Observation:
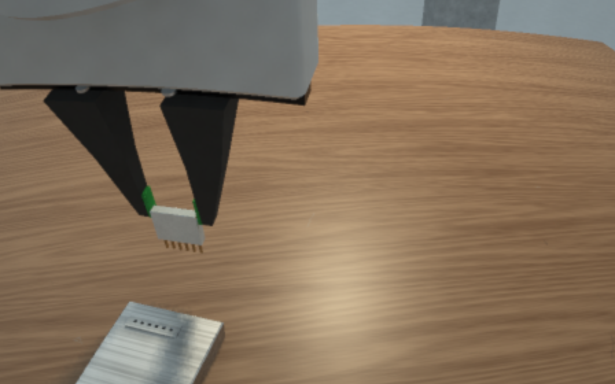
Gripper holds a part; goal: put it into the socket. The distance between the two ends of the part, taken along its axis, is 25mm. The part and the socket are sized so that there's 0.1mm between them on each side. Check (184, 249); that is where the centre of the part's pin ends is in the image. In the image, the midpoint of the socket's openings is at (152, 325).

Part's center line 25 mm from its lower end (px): (174, 211)
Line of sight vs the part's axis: 44°

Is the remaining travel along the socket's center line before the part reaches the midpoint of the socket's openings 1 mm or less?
No
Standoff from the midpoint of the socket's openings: 8.1 mm
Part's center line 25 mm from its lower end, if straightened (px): (178, 206)
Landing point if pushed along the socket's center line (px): (186, 262)

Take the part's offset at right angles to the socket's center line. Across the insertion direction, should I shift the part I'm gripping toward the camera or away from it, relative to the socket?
I should shift it toward the camera.

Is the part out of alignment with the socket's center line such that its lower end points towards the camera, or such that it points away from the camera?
Away

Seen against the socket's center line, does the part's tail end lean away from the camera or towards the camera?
Towards
